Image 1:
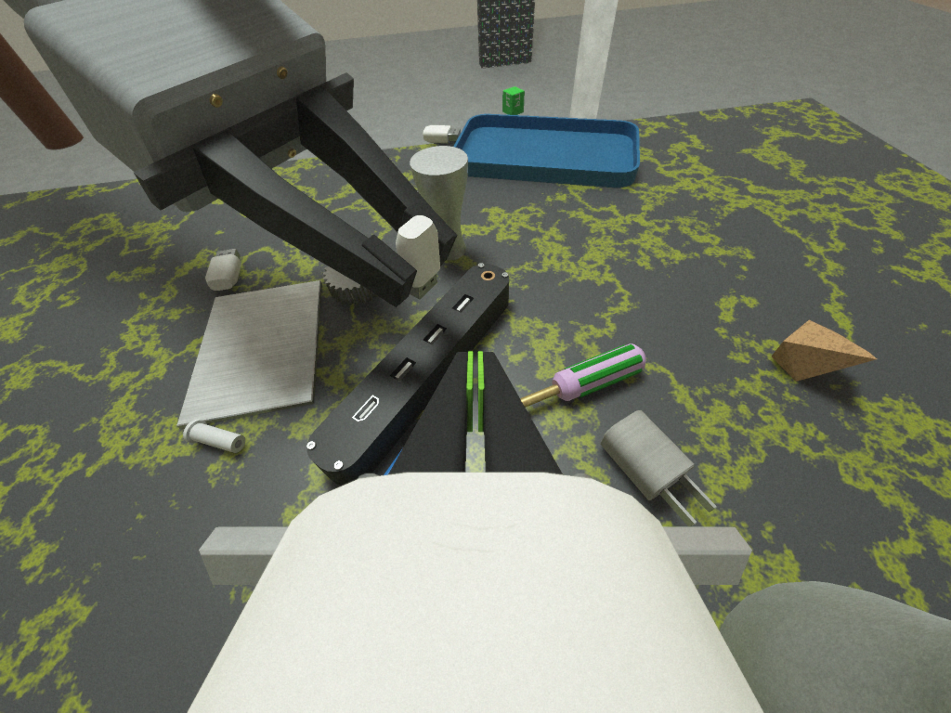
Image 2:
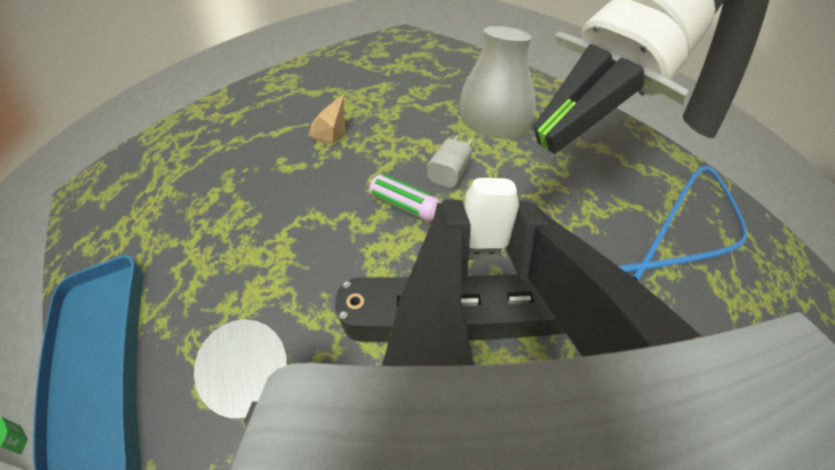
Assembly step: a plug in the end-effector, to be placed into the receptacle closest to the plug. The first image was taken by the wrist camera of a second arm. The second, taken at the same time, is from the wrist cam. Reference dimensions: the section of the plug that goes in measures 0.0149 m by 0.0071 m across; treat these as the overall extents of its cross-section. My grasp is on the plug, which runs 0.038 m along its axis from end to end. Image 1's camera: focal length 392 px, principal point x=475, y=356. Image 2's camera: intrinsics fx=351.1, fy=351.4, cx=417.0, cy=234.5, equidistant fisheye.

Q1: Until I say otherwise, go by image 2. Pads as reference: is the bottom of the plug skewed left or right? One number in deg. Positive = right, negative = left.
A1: 0
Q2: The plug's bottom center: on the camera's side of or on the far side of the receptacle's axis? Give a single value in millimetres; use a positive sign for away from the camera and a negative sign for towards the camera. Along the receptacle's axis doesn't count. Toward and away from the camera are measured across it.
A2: +1.3
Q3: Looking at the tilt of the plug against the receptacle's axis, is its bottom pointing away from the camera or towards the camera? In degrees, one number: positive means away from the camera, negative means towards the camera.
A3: -4
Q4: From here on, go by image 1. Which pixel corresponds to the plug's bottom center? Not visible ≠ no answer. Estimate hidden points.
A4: x=423, y=288
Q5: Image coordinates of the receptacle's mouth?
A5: x=434, y=334
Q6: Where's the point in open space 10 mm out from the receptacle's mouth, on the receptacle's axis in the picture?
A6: x=432, y=323
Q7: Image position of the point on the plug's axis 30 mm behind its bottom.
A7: x=417, y=241
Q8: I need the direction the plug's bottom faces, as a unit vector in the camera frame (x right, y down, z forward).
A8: [-0.02, 0.56, 0.83]
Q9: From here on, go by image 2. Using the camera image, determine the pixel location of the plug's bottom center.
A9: x=481, y=254
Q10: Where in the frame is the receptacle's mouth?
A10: x=467, y=299
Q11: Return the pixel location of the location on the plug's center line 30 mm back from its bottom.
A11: x=491, y=203
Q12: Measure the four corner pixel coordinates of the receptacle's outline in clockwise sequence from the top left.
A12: x=452, y=294, x=480, y=293, x=481, y=305, x=453, y=306
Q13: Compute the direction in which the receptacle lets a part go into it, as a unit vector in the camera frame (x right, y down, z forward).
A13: [0.00, 0.64, 0.76]
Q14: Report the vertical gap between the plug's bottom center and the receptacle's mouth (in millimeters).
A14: 39.4 mm
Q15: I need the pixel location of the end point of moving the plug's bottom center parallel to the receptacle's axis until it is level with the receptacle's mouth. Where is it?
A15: x=471, y=298
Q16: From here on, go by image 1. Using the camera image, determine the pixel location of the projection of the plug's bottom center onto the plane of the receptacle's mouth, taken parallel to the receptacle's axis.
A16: x=433, y=337
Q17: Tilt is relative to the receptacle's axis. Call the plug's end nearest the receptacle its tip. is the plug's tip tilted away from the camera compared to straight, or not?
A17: yes
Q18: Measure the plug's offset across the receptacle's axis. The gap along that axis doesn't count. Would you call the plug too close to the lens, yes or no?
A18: Yes
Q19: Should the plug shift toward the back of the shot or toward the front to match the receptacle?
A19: Toward the back
